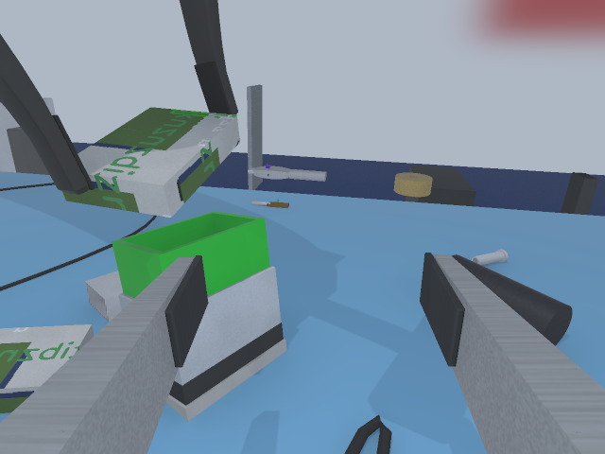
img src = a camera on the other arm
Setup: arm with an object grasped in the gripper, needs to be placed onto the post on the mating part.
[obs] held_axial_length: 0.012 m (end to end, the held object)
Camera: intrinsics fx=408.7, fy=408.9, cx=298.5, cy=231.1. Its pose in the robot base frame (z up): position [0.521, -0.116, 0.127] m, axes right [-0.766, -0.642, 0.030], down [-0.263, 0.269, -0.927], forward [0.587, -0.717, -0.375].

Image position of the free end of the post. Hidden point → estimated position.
(191, 229)
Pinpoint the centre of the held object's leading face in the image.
(163, 169)
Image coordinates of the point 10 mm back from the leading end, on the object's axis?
(157, 144)
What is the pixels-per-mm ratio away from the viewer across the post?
0.6
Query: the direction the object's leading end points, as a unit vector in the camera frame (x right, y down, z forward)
[0.01, 0.80, 0.60]
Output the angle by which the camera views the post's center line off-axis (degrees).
76 degrees
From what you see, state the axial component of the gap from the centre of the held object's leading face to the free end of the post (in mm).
26.6 mm
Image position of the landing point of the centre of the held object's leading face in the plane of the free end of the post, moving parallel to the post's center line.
(175, 235)
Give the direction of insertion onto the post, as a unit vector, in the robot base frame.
[-0.15, 0.00, -0.99]
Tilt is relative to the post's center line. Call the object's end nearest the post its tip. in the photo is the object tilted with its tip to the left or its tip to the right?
right
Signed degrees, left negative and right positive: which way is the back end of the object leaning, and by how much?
-3°
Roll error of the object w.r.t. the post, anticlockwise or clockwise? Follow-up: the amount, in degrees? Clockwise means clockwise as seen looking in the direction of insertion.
Anticlockwise, 24 degrees
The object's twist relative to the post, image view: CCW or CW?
CCW
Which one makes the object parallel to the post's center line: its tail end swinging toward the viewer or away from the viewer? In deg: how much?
Away, 21 degrees
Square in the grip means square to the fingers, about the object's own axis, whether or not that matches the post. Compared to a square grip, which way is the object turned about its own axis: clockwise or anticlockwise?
Anticlockwise
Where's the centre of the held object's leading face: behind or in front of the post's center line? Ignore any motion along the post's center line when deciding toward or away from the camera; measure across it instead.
In front
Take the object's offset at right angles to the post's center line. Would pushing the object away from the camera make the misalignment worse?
No
